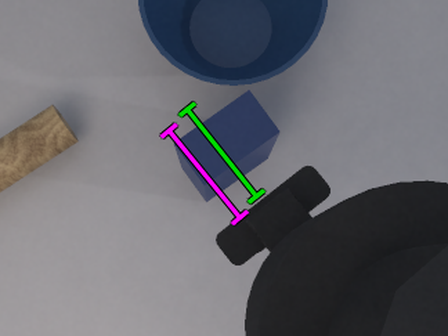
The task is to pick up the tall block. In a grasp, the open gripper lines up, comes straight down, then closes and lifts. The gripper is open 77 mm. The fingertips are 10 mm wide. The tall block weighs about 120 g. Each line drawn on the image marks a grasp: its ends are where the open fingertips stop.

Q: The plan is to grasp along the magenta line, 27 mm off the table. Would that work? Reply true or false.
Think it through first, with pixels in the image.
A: Open fingertips: [169, 130] and [239, 217]
Way in: clear.
The fingers overlap it by 48 mm from their tips.
Width at the pads: 31 mm
Once gripped, the pads press on it head-on.
Weight: about 120 g
Center of mass: [225, 151], 19 mm horizontally from the middle of where it's gripped
The pads can hold that.
Answer: true
